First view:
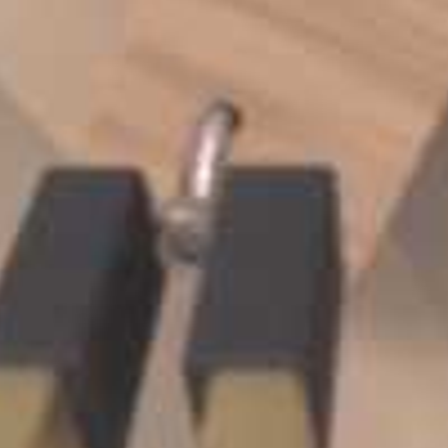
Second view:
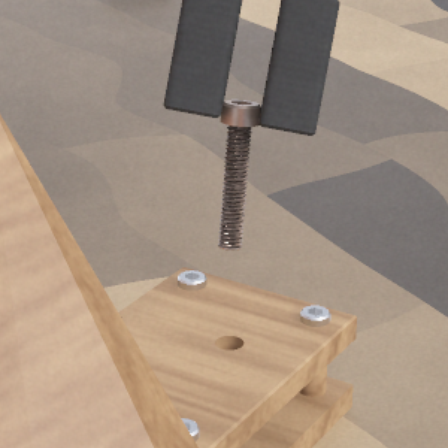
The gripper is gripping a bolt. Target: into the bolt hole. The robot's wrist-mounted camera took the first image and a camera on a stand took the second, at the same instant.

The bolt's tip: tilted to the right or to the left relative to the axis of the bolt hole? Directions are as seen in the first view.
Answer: Right
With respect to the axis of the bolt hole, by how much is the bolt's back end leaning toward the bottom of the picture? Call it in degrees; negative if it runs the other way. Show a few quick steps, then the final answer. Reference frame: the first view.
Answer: Tip at (212, 124)
20 mm back along its center line: (194, 225)
If it were straight, that would be at (203, 183)
The difference has a component of 43.3 px toward the bottom of the picture
At about 11.98 px/mm, that's 43.3 / 11.98 = 3.6 mm
Its back end leans asin(3.6 / 20) = 10° that way, so its tip points toward the top of the picture
So: 10
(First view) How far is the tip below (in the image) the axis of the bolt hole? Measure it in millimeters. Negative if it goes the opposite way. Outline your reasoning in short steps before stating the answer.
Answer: Tip at (212, 124), bolt hole at (222, 122)
Gap along the axis ≈ 20.2 mm
Pushed straight in, it lands at (219, 82)
Its miss has a component of 40.8 px toward the top of the picture
Scale that way ≈ 8.72 px/mm
Offset = 40.8 / 8.72 = 4.7 mm
So: -4.7
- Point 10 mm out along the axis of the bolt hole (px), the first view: (219, 145)
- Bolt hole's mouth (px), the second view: (229, 342)
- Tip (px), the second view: (229, 247)
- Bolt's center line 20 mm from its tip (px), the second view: (239, 125)
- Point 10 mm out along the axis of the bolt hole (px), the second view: (230, 290)
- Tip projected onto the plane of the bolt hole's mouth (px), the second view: (228, 356)
